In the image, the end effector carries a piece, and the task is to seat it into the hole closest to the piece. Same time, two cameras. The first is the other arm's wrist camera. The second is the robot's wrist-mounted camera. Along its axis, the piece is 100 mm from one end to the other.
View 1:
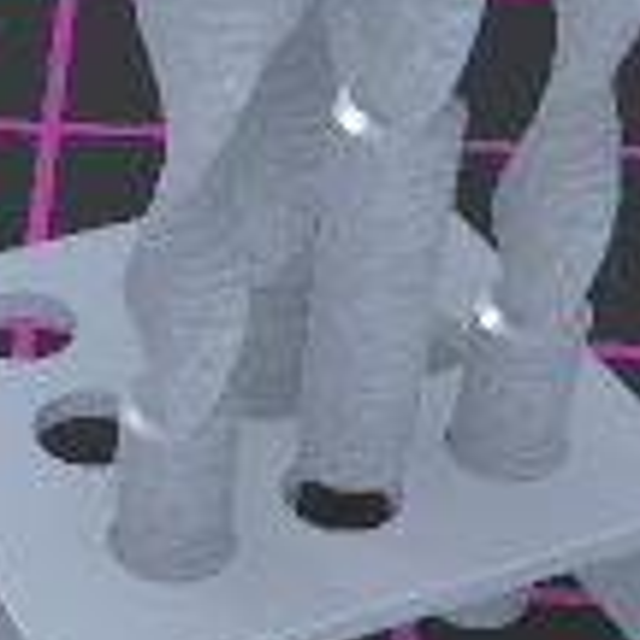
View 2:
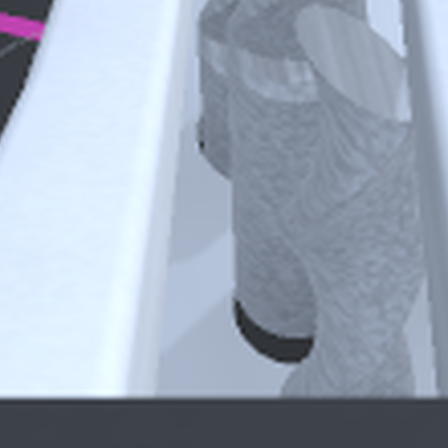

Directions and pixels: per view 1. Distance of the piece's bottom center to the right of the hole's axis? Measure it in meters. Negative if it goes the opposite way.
0.0005

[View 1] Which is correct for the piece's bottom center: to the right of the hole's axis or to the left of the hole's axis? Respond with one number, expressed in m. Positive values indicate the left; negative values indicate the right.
-0.0005

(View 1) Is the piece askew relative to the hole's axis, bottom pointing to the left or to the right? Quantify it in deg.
0°
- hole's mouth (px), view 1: [342, 491]
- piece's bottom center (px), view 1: [351, 461]
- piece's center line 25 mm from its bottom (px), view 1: [377, 272]
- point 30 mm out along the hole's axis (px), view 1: [373, 266]
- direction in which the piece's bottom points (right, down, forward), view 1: [-0.01, 0.67, 0.75]
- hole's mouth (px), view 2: [298, 302]
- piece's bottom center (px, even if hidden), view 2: [296, 286]
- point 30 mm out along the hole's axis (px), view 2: [299, 147]
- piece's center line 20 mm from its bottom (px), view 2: [296, 183]
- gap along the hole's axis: 0.0043 m
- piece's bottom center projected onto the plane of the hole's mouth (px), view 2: [296, 307]
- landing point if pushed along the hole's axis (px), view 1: [347, 491]

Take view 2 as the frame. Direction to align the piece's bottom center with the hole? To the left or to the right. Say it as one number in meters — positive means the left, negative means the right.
-0.0002
